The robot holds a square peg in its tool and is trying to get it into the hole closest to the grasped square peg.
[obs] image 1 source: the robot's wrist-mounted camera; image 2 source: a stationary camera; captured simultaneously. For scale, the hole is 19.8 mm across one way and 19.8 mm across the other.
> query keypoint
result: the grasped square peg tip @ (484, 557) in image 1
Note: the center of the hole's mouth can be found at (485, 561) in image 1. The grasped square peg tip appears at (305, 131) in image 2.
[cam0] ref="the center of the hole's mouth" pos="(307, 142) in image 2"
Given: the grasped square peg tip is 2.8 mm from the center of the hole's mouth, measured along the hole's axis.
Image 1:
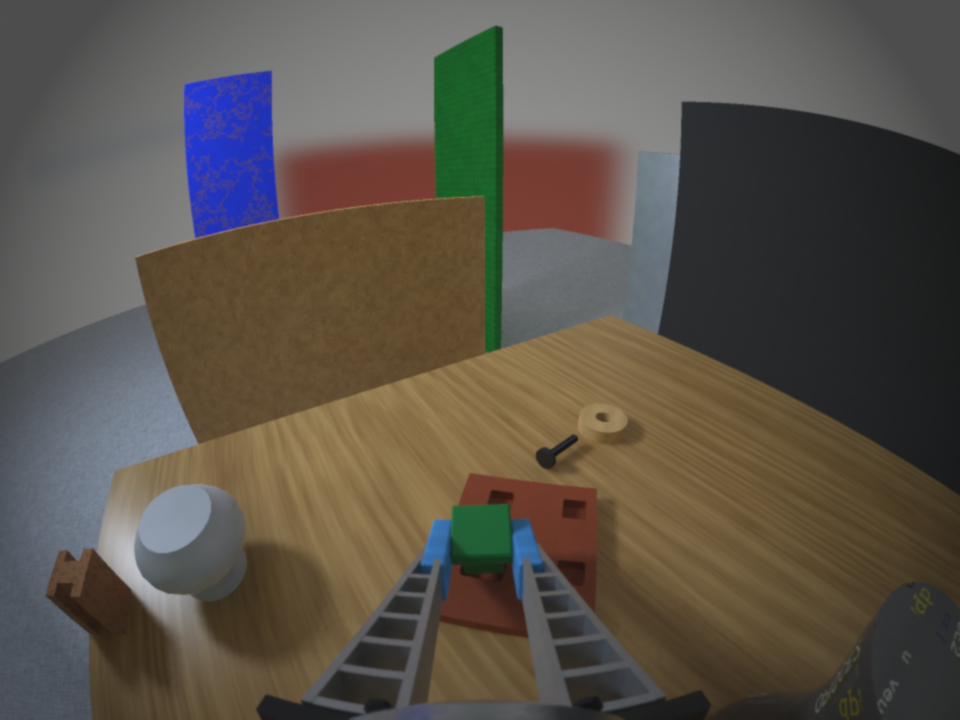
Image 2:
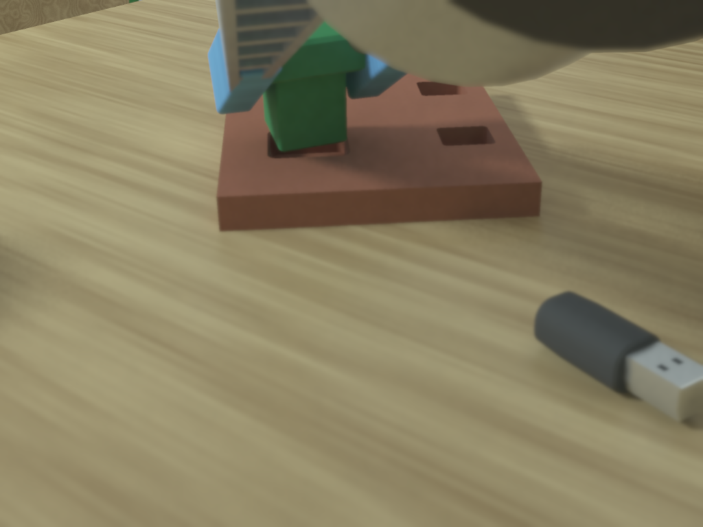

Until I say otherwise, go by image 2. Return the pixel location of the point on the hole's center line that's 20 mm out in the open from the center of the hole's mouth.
(304, 67)
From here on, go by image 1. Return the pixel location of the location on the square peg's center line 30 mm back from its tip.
(481, 530)
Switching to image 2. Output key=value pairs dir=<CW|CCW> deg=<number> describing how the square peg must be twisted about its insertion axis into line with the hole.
dir=CW deg=13
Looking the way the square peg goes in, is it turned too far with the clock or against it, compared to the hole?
Against it
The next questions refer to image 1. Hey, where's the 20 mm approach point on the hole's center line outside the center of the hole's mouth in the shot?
(485, 538)
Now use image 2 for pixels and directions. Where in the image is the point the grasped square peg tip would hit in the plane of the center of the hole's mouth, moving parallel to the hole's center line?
(305, 141)
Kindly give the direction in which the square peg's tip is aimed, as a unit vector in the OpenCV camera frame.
[0.01, 0.80, 0.60]
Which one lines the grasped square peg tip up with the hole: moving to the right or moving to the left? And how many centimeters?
right, 0.05 cm
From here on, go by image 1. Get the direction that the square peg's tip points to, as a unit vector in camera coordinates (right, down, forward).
[0.05, 0.80, 0.60]
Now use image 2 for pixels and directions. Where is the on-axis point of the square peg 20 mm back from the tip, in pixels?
(302, 61)
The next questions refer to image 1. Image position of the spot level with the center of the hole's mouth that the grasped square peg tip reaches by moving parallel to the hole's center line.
(484, 560)
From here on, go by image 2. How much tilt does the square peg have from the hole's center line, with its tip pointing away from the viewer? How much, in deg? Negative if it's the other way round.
10
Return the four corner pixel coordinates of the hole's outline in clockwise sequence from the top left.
(269, 131), (343, 128), (348, 154), (269, 157)
